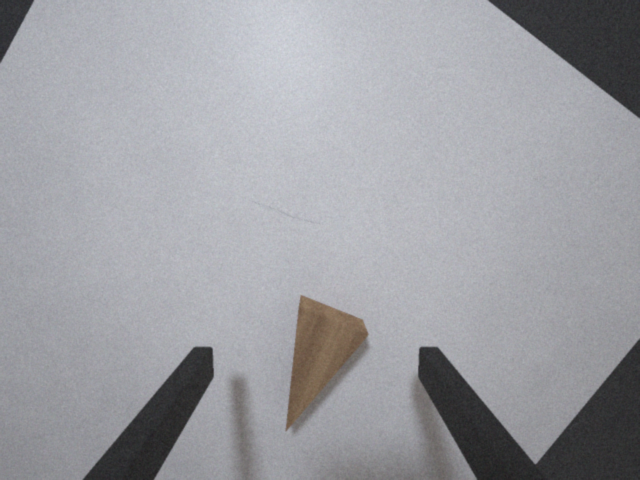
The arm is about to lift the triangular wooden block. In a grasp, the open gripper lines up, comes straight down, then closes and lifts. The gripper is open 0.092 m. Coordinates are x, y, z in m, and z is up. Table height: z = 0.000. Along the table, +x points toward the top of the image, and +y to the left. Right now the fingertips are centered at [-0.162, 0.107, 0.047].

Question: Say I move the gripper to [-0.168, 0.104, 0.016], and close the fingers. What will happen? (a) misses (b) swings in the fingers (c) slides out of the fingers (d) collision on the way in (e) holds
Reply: e

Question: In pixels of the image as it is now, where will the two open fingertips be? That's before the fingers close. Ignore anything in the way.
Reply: [238, 343] and [405, 343]

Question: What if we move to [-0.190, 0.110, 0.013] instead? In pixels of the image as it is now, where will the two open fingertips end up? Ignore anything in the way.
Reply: [231, 378] and [392, 378]

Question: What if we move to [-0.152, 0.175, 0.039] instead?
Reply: [75, 333] and [270, 333]

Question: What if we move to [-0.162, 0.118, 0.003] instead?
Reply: [218, 324] and [375, 324]
